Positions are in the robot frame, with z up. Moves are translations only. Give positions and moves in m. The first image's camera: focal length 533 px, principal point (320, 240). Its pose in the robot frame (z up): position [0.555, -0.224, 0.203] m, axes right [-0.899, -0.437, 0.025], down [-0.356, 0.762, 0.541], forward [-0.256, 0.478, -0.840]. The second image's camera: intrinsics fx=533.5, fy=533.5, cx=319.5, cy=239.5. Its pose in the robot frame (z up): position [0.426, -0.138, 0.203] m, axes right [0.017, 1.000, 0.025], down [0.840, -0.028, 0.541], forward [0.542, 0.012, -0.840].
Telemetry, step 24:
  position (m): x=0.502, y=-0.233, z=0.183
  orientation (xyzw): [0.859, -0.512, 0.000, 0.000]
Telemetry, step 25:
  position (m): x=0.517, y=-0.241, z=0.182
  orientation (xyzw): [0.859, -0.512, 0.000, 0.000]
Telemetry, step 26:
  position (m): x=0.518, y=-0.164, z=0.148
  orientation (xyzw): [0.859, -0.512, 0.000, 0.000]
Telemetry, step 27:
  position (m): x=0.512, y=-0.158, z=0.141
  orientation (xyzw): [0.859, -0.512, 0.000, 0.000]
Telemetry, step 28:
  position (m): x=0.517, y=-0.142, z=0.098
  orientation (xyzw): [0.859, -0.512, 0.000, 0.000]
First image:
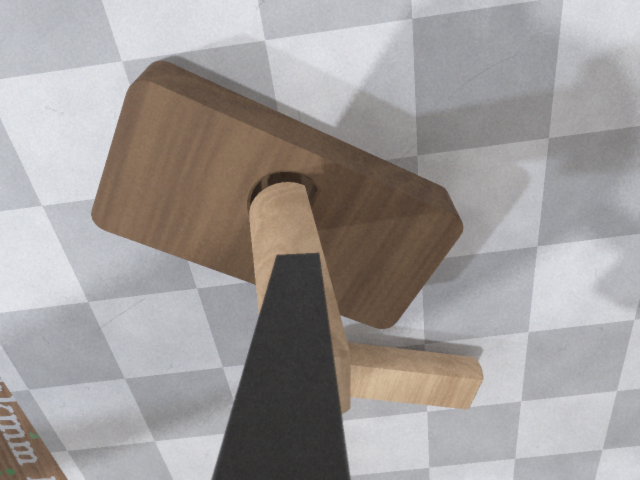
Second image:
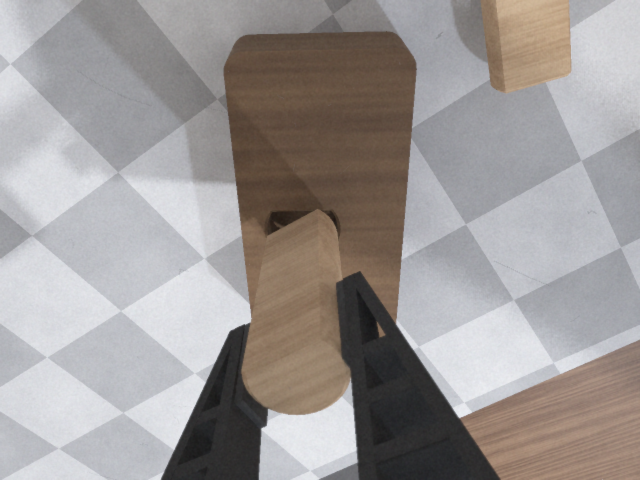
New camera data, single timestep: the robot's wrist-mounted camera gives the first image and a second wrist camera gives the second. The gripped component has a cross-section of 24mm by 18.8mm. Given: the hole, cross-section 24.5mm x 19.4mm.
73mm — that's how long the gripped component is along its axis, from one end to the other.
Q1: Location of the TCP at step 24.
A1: x=0.502, y=-0.233, z=0.183

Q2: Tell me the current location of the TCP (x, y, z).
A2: x=0.517, y=-0.142, z=0.098

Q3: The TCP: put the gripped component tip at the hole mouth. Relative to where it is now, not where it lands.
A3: x=0.000, y=0.000, z=-0.004

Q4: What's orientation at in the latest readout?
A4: [0.859, -0.512, 0.000, 0.000]

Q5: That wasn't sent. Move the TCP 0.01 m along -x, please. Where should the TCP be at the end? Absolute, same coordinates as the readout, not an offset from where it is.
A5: x=0.507, y=-0.142, z=0.098
